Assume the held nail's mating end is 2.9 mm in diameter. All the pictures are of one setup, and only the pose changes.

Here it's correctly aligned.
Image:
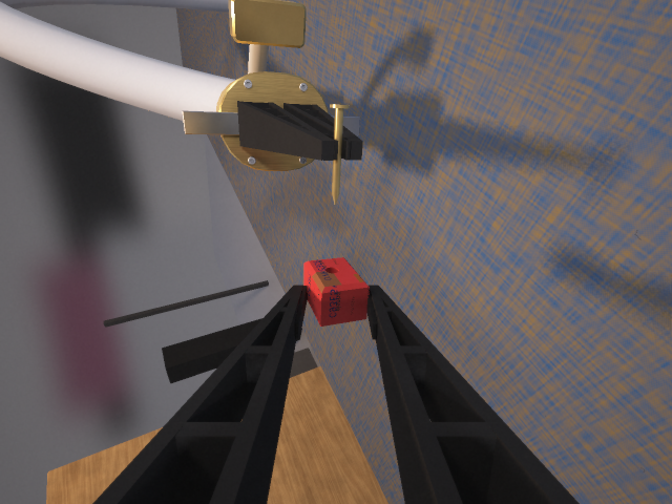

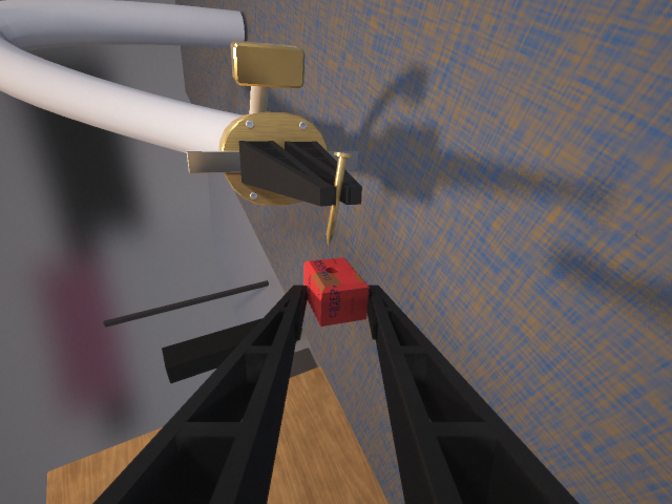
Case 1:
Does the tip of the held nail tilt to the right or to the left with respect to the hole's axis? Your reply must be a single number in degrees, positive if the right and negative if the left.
-7
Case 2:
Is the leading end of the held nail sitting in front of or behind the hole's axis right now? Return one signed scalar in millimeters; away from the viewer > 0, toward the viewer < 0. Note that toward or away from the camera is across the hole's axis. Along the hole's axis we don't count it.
-3
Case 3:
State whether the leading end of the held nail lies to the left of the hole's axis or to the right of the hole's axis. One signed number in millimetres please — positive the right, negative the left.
-2
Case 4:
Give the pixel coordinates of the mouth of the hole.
(332, 270)

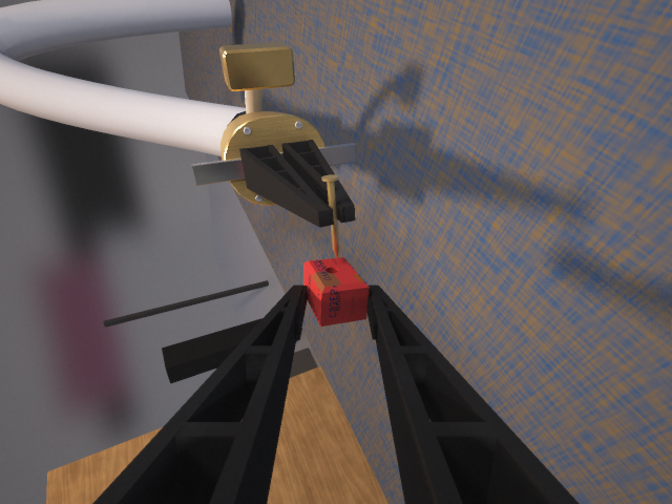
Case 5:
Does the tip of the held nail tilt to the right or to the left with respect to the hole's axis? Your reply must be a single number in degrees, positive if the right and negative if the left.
+7
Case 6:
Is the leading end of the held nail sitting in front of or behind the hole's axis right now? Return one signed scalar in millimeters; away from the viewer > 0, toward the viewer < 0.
+7
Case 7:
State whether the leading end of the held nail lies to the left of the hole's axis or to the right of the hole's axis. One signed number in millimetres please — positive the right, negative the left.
+2
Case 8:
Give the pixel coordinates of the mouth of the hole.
(332, 270)

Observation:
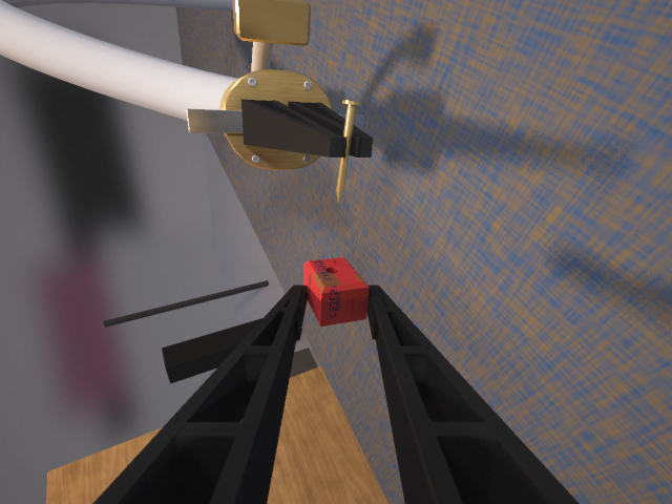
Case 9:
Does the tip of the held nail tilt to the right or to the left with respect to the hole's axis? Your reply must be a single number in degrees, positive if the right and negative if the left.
-5
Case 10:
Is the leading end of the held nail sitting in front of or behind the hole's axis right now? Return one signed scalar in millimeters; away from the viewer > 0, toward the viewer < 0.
-1
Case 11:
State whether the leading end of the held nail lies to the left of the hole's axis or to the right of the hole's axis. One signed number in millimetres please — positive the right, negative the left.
+1
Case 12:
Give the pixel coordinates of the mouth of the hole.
(332, 270)

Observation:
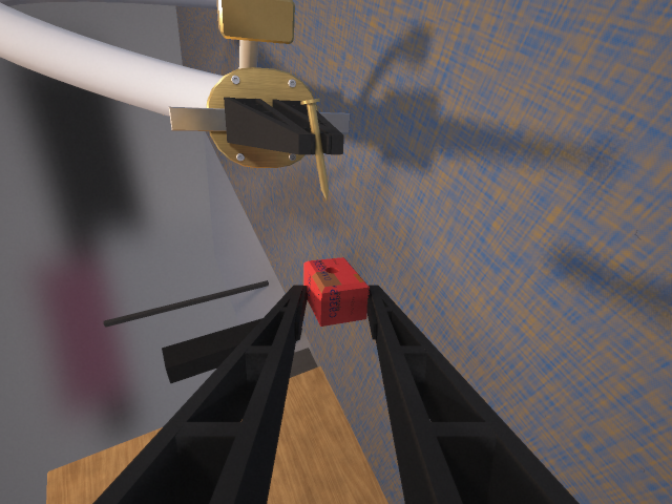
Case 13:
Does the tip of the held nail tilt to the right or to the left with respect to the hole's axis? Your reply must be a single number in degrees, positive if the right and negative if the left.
+11
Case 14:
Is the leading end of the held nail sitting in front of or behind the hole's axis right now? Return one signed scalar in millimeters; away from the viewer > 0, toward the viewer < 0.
-1
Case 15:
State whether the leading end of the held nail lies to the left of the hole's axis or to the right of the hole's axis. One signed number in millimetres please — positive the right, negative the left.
-3
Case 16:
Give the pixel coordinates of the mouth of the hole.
(332, 270)

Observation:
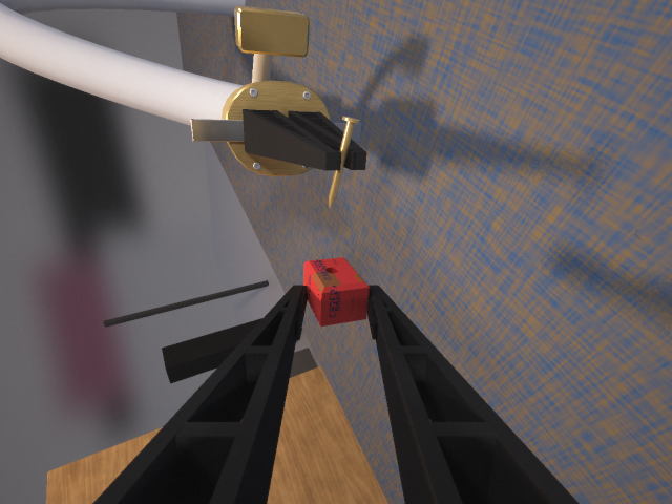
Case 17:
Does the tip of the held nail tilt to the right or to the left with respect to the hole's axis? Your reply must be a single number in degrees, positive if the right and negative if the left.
-11
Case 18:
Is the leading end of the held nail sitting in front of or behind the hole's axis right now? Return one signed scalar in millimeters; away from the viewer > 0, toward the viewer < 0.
+7
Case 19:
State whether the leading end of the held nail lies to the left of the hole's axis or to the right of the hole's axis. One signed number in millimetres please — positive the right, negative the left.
-2
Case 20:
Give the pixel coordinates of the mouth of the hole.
(332, 270)
